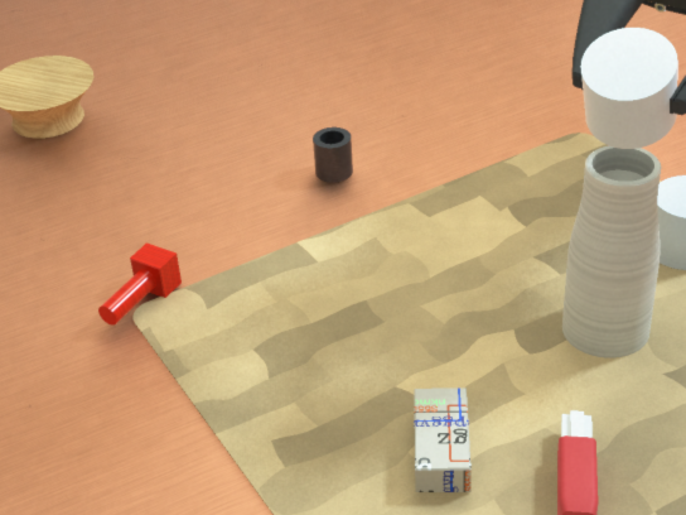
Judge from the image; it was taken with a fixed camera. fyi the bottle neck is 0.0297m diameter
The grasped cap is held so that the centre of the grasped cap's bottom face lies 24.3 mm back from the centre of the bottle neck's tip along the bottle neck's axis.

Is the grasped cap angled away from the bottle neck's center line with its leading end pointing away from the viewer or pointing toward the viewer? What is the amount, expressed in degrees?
21° away
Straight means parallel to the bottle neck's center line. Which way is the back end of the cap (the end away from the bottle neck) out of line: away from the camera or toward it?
Toward it
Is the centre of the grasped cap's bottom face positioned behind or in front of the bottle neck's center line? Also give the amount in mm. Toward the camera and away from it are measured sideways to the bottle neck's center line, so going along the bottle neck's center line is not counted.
1.0 mm in front
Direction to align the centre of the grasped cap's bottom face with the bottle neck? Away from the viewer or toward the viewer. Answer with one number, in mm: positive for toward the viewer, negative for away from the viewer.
-1.0
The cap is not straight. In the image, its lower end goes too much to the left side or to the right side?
right
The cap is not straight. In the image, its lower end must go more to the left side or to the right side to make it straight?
left
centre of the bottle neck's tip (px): [623, 164]
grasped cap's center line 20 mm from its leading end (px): [629, 80]
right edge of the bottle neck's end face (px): [659, 166]
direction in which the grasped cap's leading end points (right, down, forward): [0.26, 0.50, 0.83]
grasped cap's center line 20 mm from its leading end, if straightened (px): [635, 68]
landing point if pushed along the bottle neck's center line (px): [625, 165]
